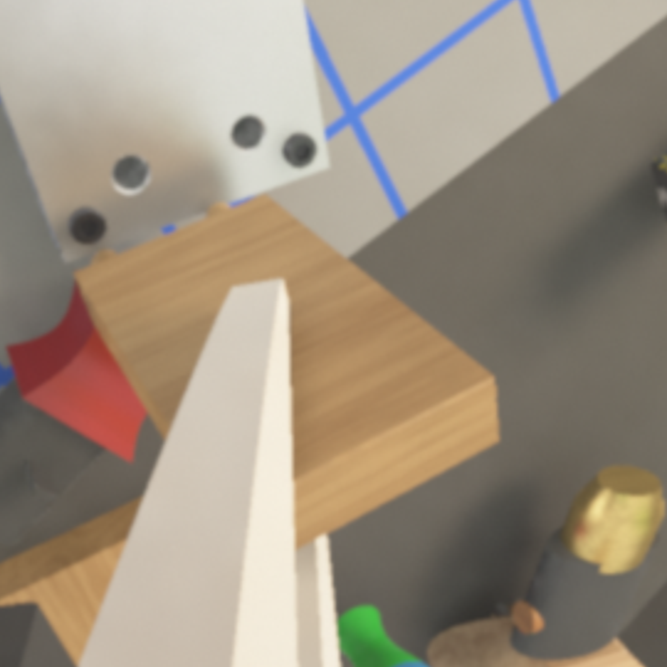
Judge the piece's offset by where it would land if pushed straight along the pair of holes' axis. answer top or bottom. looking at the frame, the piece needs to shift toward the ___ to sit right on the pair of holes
top
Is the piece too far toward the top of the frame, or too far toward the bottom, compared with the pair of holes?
Too far toward the bottom
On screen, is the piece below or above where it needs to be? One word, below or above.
below
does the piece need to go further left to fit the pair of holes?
no
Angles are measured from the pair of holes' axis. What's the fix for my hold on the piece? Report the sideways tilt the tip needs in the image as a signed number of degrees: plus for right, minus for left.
2°
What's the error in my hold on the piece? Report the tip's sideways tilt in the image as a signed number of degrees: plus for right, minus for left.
-2°
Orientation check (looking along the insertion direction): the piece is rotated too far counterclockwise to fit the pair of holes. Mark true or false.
True
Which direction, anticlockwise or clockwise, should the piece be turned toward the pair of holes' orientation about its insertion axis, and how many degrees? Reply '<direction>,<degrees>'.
clockwise,2
